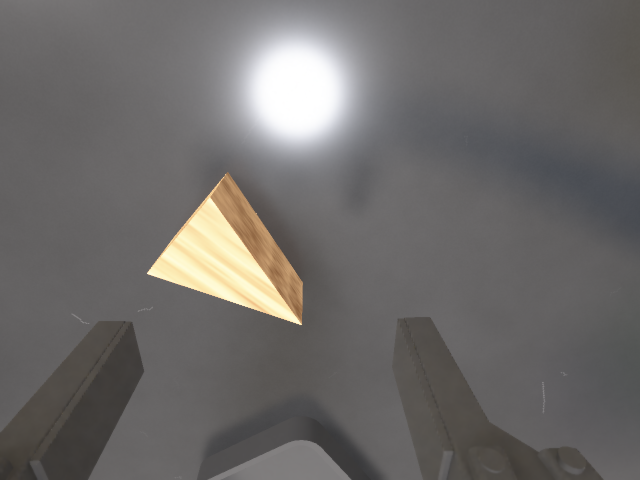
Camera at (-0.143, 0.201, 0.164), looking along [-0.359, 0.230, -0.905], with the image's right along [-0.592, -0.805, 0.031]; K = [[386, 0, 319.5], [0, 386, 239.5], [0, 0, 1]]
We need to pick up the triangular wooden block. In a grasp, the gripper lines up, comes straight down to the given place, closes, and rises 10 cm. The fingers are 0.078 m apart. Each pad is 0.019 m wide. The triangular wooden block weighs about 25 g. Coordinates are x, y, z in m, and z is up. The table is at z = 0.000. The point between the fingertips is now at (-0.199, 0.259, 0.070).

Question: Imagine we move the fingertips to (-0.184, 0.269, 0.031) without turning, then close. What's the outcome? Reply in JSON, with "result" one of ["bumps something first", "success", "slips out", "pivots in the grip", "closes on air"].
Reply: {"result": "success"}

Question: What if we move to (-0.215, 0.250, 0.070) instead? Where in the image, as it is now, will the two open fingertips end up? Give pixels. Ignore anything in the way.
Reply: (196, 363) and (443, 359)

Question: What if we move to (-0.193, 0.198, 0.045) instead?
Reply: (285, 190) and (526, 189)

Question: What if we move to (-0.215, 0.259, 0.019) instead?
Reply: (212, 291) and (389, 289)

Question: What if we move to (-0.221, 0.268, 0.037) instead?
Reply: (197, 335) and (387, 333)

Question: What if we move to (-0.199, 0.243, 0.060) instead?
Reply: (185, 302) and (429, 299)
